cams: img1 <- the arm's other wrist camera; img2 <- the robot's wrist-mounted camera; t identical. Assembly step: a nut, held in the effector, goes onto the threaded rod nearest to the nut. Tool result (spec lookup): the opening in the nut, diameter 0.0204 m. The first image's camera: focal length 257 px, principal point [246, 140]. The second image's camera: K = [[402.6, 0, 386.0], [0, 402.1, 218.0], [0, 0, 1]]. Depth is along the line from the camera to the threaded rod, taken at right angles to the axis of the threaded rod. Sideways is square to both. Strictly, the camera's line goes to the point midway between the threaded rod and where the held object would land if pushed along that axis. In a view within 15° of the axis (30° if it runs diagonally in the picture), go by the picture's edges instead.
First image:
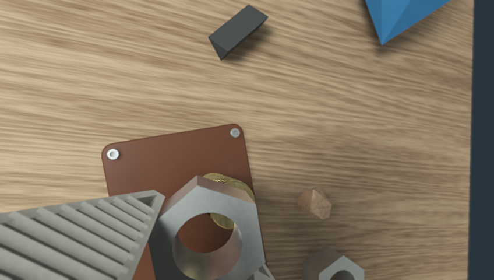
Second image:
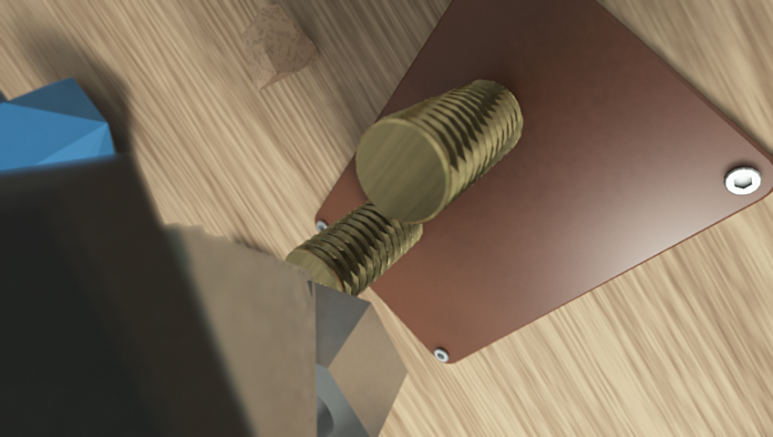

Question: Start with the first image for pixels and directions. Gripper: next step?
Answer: Swing the nut's tail end 8° to the right and 5° toward the top of the picture, pivoting on its leading end. Move the nut 12 mm to the right and 5 mm toward the top of the picture. Then push it straight on.
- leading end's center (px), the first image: [206, 225]
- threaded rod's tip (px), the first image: [233, 205]
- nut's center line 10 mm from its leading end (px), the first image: [207, 236]
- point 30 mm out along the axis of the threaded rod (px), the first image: [262, 225]
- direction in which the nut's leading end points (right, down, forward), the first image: [-0.20, -0.05, 0.98]
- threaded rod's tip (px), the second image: [310, 285]
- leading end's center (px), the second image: [332, 338]
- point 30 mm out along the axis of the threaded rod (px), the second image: [203, 369]
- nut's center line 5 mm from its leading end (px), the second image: [320, 355]
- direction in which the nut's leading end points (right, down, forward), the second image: [0.40, -0.49, 0.78]
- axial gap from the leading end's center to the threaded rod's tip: 7 mm
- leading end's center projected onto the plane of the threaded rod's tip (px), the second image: [350, 320]
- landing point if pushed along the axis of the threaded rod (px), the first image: [202, 220]
